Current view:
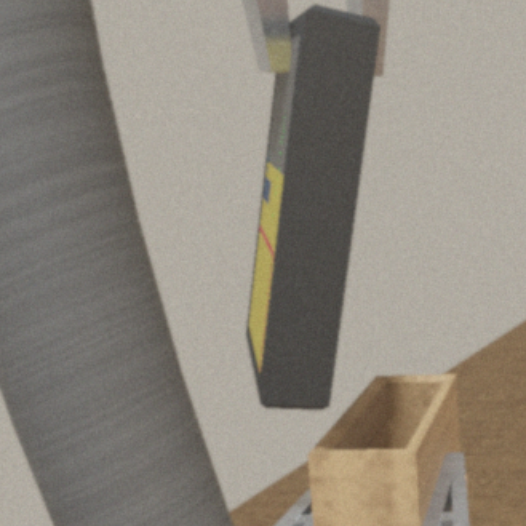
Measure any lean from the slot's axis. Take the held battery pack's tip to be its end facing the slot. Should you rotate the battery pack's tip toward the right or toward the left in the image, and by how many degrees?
Toward the right, 11°
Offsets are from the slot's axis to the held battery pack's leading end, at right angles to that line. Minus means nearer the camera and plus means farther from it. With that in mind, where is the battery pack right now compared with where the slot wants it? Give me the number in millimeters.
-4.1 mm
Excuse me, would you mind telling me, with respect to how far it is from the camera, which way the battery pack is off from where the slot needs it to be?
Too near the camera
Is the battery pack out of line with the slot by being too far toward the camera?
Yes
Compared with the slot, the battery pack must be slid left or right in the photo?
Right
